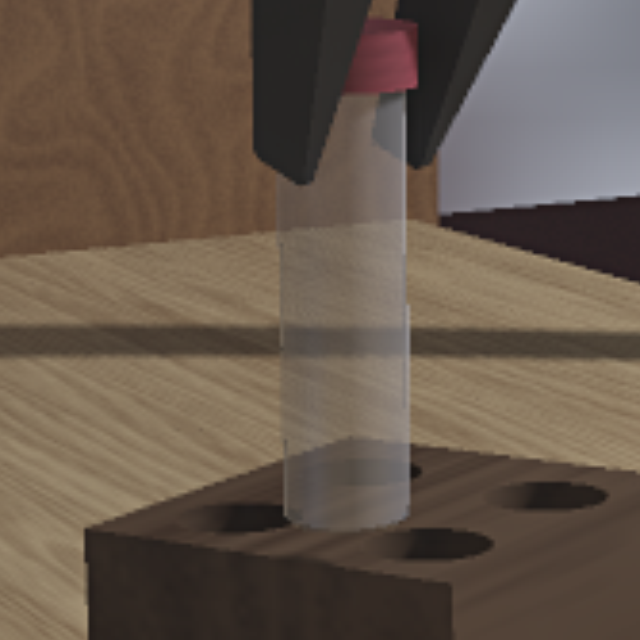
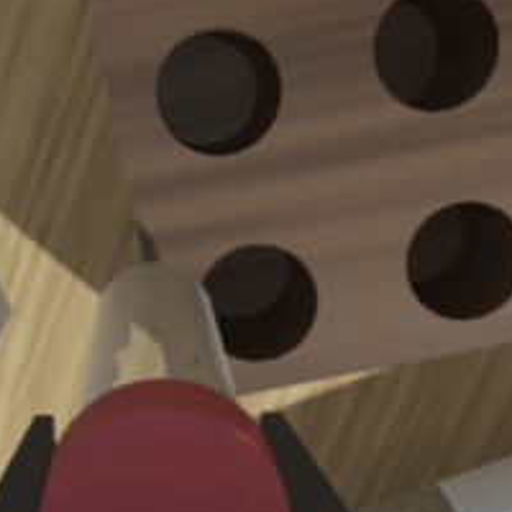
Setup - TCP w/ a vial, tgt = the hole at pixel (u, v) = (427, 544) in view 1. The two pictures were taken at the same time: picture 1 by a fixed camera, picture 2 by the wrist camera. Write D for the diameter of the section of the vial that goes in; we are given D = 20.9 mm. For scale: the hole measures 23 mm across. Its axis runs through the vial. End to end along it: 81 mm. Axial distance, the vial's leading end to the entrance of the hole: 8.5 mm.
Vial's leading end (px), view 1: x=346, y=518
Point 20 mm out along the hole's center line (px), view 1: x=425, y=430
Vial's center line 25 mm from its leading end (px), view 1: x=344, y=371
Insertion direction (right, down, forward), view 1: [0.03, 0.96, 0.27]
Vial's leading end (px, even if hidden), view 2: x=154, y=317
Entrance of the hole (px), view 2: x=257, y=303
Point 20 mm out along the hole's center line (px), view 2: x=272, y=329
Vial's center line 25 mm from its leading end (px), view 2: x=156, y=358
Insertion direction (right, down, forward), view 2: [-0.02, -0.20, 0.98]
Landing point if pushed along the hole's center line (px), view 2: x=153, y=307
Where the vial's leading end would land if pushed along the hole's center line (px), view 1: x=347, y=567
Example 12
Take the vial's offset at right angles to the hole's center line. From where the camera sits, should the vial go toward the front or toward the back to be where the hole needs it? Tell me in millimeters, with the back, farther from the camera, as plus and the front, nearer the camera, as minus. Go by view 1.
+14.5 mm
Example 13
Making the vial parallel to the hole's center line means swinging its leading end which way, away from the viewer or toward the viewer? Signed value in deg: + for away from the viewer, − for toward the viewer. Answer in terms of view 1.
-1
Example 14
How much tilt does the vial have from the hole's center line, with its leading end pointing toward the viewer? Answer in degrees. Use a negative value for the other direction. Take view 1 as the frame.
-1
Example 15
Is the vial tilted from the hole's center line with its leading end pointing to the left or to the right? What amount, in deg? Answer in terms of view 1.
1 degree left
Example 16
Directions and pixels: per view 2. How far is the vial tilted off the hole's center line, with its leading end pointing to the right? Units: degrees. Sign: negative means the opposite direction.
+1
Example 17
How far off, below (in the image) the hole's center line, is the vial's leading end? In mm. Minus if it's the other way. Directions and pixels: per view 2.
+0.6
